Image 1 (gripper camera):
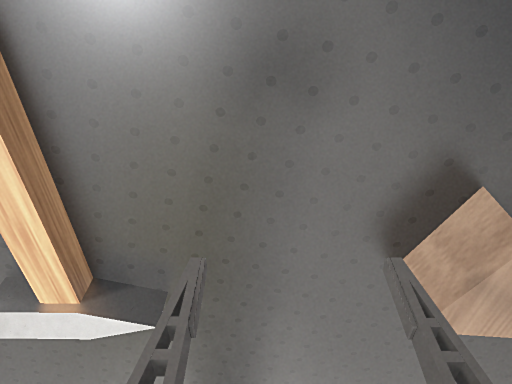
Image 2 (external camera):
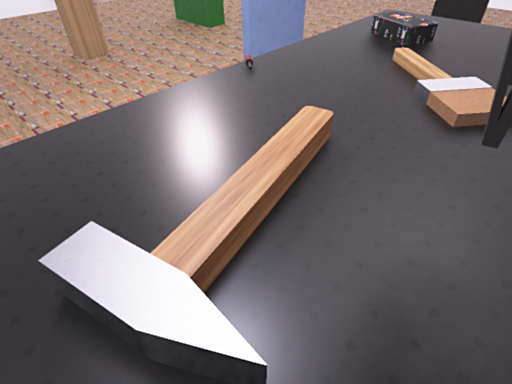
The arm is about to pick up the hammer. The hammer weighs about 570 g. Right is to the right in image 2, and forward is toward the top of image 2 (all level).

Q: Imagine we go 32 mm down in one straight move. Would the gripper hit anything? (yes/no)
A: no
